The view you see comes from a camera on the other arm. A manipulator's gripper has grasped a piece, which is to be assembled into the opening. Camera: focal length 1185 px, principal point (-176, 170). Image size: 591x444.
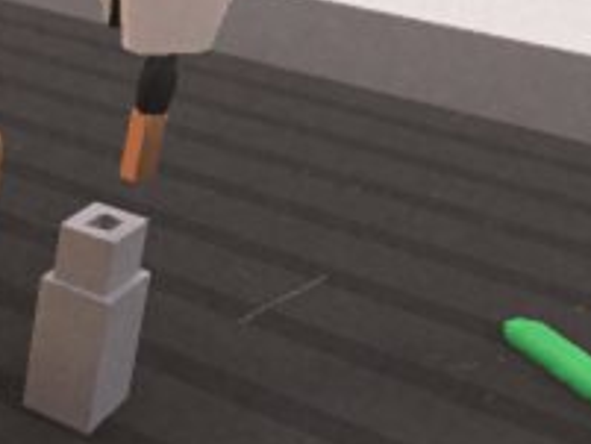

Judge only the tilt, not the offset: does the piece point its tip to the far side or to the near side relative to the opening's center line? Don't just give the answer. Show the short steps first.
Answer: If it were straight, the piece would be seen about 68° from end-on
It's seen about 73° from end-on
Its tail end leans 73 - 68 = 5° to the far side, so its tip points to the near side
Final answer: Near side
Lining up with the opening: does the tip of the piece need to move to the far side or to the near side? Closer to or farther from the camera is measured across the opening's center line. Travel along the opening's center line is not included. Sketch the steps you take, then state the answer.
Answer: Tip at (137, 177), opening at (105, 221)
Gap along the axis ≈ 6.9 mm
Pushed straight in, it lands at (132, 205)
Its miss has a component of 20.9 px to the far side
Scale that way ≈ 1.78 px/mm
Offset = 20.9 / 1.78 = 11.7 mm
Final answer: Near side
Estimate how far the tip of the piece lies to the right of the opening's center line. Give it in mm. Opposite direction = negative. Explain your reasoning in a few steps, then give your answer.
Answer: Tip at (137, 177), opening at (105, 221)
Gap along the axis ≈ 6.9 mm
Pushed straight in, it lands at (132, 205)
Its miss has a component of 24.1 px right
Scale that way ≈ 4.55 px/mm
Offset = 24.1 / 4.55 = 5.3 mm
Final answer: 5.3
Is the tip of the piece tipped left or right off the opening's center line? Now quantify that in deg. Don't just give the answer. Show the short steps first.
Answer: Tip at (137, 177)
20 mm back along its center line: (155, 93)
If it were straight, that would be at (151, 95)
The difference has a component of 3.4 px right
At about 4.66 px/mm, that's 3.4 / 4.66 = 0.7 mm
Its tail end leans asin(0.7 / 20) = 2° that way, so its tip points left
Final answer: Left, 2°
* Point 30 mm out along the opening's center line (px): (126, 95)
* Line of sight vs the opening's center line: 66°
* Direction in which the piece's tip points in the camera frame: [-0.12, 0.94, 0.32]
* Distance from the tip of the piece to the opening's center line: 12.9 mm
